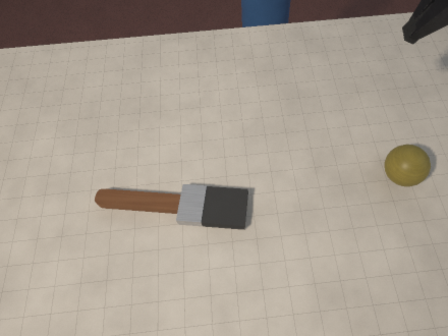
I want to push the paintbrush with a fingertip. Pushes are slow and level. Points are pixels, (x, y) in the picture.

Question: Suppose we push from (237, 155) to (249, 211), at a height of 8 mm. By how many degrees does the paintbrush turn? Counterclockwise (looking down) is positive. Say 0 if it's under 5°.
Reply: -18
